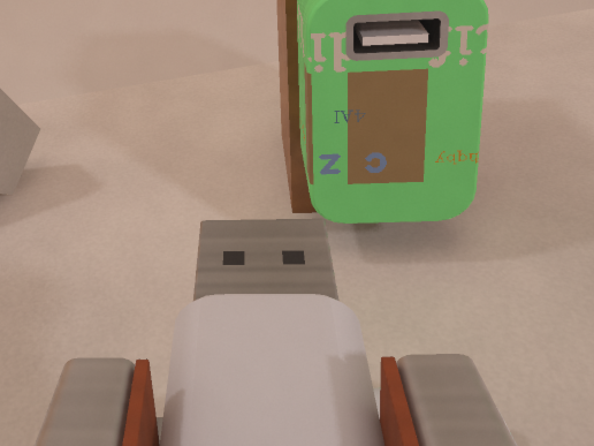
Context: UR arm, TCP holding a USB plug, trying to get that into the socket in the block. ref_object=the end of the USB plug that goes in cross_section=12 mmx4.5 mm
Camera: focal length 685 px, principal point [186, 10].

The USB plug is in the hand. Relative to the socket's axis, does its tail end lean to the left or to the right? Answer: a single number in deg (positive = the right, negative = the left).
-1

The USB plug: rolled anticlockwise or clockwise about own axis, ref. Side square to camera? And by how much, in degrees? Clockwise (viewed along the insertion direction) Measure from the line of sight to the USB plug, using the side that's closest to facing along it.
Anticlockwise, 1 degree
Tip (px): [262, 237]
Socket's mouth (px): [396, 36]
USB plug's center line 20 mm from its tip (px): [270, 421]
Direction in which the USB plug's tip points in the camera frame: [0.08, -0.34, 0.94]
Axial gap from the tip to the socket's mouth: 3.9 cm
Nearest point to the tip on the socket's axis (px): [491, 193]
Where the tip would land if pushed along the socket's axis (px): [251, 69]
